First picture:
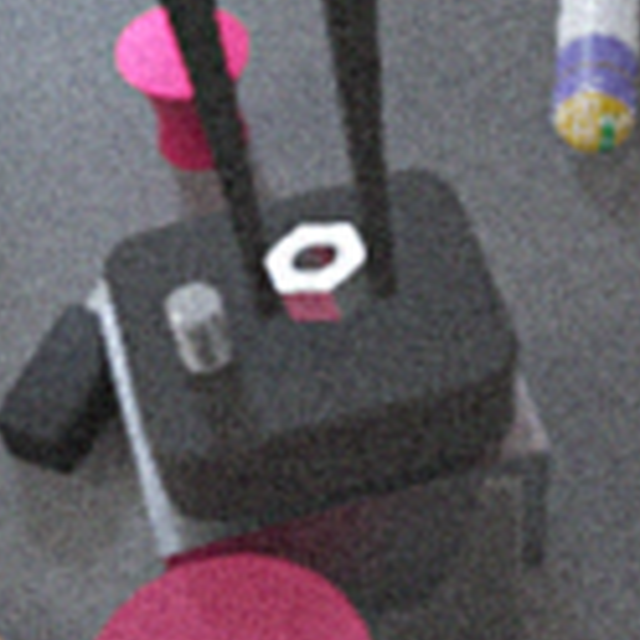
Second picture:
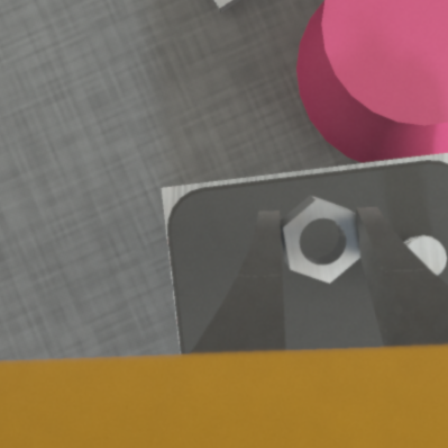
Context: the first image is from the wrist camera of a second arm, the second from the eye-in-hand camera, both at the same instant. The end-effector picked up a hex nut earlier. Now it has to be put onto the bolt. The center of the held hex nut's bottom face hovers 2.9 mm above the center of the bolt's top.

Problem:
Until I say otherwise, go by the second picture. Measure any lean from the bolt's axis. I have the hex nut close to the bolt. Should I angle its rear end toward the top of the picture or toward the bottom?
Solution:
Top

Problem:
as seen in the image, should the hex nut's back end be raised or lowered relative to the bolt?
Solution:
it should be raised.

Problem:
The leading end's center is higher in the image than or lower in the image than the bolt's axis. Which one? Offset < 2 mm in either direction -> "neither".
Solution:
higher

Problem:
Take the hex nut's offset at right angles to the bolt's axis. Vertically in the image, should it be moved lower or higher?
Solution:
Lower

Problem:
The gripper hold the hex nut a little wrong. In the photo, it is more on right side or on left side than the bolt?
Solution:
Left side

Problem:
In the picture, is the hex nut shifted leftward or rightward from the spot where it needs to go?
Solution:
It's shifted leftward.

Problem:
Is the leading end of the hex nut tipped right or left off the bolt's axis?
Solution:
left

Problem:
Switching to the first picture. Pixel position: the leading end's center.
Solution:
(326, 291)

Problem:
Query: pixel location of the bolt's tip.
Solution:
(193, 303)

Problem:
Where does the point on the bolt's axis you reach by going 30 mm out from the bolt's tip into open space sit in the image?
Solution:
(157, 164)

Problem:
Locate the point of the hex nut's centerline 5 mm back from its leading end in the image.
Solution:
(318, 266)

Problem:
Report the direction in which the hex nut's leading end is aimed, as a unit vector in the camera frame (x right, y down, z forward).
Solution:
[0.16, 0.65, 0.74]

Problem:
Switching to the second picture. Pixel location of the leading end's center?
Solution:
(316, 235)

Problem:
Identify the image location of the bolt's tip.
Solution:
(425, 257)

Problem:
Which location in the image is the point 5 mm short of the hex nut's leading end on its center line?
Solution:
(321, 240)

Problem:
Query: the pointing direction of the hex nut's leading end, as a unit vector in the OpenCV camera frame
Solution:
[-0.12, -0.13, 0.98]

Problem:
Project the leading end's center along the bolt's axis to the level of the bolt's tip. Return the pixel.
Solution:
(315, 235)

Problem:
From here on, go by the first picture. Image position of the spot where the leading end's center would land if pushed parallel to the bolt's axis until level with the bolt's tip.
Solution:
(328, 303)
